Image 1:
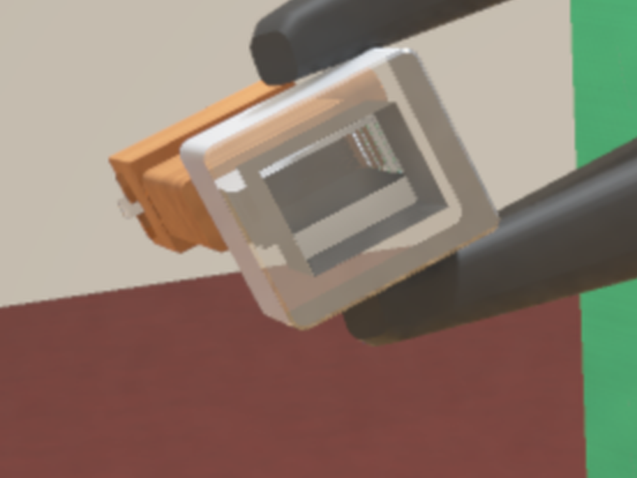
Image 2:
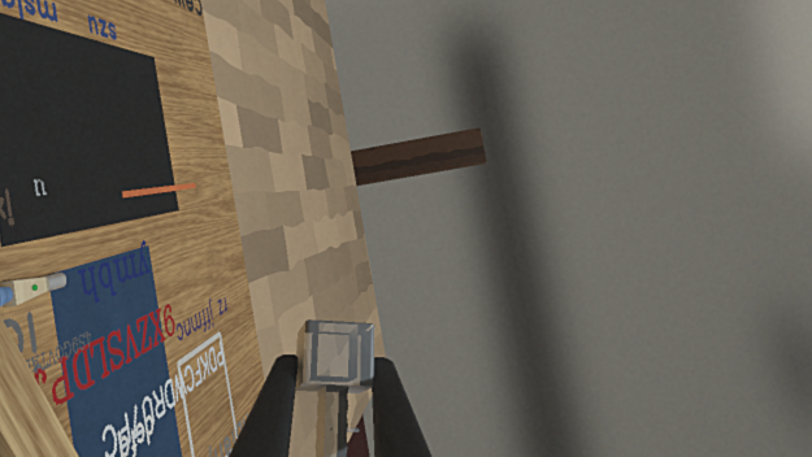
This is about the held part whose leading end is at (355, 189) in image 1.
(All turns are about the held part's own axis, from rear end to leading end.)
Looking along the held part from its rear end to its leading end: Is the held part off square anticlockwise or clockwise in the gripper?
Clockwise

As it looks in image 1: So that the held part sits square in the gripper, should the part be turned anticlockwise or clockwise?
Clockwise
